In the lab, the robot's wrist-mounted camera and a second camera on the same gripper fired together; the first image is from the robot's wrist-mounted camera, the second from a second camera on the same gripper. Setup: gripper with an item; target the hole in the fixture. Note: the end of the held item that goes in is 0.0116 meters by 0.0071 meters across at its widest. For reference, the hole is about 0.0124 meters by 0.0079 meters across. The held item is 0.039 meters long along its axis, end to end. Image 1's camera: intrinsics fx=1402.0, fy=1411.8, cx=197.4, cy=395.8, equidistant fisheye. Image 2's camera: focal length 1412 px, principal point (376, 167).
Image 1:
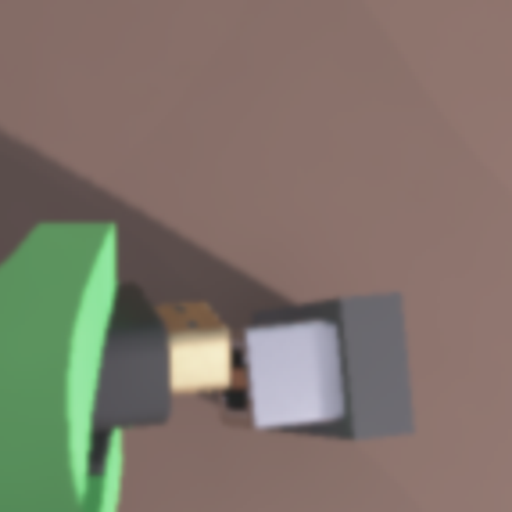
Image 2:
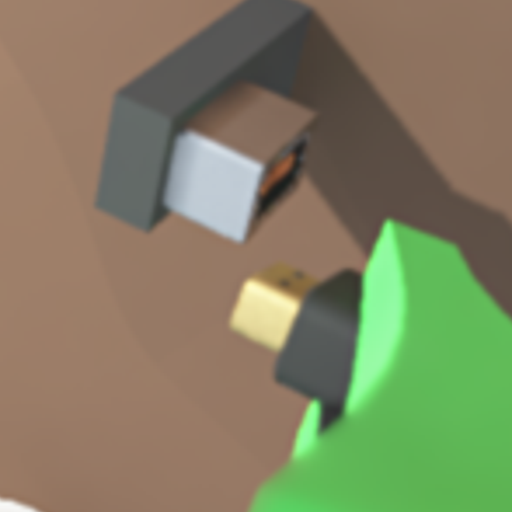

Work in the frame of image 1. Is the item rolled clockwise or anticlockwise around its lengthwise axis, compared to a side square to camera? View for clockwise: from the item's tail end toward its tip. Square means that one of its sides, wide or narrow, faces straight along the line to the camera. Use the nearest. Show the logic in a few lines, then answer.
Across its tip, its midline runs from (216, 314) to (216, 373)
Square to the camera, that would run from (212, 312) to (219, 375)
So it's rolled about 22° clockwise
Answer: clockwise
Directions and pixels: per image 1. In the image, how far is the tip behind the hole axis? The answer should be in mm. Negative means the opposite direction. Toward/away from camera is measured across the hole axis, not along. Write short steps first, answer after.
Image 1: tip at (216, 344), hole at (233, 379)
Image 2: tip at (255, 293), hole at (281, 177)
Let g be the gap along the axis, d the offset away from image 1's camera, and s the offset downward in image 1
s ≈ -4.3 mm
In image 1 it looks 1.5 mm out along the axis: 0.97 g + 0.26 d = 1.5
In image 2 it looks 13.5 mm across the axis (down is positive): -0.59 d - 0.81 s = 13.5
Solving: g = 6.1 mm, d = -17.0 mm
Answer: -17.0
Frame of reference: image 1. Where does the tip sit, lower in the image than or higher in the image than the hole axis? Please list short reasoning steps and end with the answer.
Tip at (216, 344), hole at (233, 379)
Gap along the axis ≈ 6.1 mm
Pushed straight in, it lands at (267, 338)
Its miss has a component of 36.3 px toward the top of the picture
Scale that way ≈ 8.44 px/mm
Offset = 36.3 / 8.44 = 4.3 mm
Answer: higher
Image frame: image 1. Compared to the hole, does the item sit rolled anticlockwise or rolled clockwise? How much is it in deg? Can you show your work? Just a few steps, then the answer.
Across its tip, its midline runs from (216, 314) to (216, 373)
Matched to the hole, that would run from (212, 312) to (219, 375)
So it's rolled about 22° clockwise
Answer: 22° clockwise
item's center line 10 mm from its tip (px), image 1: (129, 353)
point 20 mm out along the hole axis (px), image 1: (75, 396)
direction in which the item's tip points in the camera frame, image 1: [0.97, -0.11, 0.23]
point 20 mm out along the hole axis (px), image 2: (424, 245)
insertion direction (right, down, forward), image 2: [-0.89, -0.41, 0.20]
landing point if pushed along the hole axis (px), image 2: (210, 271)
